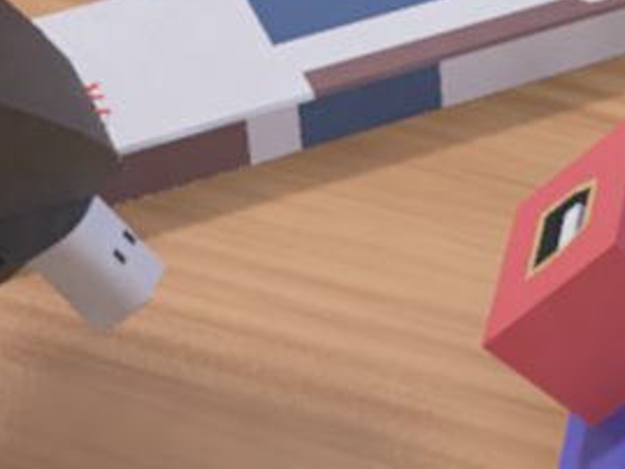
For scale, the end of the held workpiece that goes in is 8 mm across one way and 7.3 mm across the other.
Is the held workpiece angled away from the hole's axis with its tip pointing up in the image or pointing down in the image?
Down

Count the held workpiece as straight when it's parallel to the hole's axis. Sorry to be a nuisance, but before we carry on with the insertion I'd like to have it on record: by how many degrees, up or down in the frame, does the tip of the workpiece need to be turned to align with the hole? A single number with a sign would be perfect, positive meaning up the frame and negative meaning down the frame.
+10°

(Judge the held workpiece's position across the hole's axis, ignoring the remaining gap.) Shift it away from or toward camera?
Toward

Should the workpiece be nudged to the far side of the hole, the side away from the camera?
No

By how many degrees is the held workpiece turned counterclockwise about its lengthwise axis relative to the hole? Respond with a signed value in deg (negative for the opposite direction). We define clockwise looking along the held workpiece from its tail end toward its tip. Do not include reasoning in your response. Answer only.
5

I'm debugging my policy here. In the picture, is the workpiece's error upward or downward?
Downward

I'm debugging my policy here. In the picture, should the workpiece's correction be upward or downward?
Upward

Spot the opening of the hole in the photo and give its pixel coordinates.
x=563, y=224

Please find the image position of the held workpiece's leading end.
x=135, y=298

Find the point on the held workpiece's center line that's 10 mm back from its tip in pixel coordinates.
x=73, y=234

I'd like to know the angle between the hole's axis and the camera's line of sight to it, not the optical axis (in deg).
70°

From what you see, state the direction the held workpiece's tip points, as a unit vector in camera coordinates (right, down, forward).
[0.61, 0.74, 0.29]

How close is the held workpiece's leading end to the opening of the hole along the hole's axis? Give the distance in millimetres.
25.5 mm

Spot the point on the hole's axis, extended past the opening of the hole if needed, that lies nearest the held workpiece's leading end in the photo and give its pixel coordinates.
x=375, y=83

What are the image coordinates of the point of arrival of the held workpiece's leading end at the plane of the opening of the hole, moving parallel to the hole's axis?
x=318, y=426
